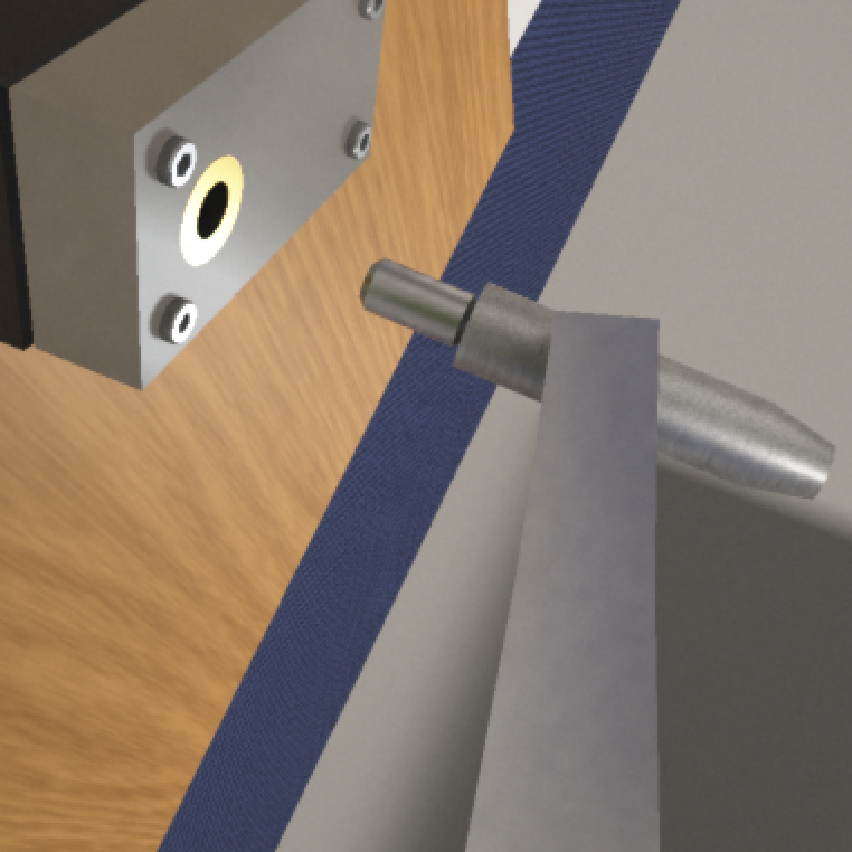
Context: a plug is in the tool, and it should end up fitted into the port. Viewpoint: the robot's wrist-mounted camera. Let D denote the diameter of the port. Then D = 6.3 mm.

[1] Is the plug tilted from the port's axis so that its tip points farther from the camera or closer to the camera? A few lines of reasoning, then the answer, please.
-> If it were straight, the plug would be seen about 73° from end-on
It's seen about 80° from end-on
Its rear end leans 80 - 73 = 7° farther from the camera, so its tip points closer to the camera
Final answer: closer
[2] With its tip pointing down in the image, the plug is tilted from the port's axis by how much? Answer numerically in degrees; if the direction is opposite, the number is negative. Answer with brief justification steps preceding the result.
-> Tip at (367, 280)
30 mm back along its center line: (651, 400)
If it were straight, that would be at (655, 389)
The difference has a component of 11.9 px down in the image
At about 10.45 px/mm, that's 11.9 / 10.45 = 1.1 mm
Its rear end leans asin(1.1 / 30) = 2° that way, so its tip points up in the image
Final answer: -2
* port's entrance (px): (212, 210)
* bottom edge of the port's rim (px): (201, 239)
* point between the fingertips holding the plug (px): (603, 358)
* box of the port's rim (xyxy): [195, 181, 228, 239]
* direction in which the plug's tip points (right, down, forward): [-0.92, -0.39, 0.02]
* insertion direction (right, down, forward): [-0.93, -0.35, 0.15]
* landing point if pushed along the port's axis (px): (206, 219)
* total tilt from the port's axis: 8°
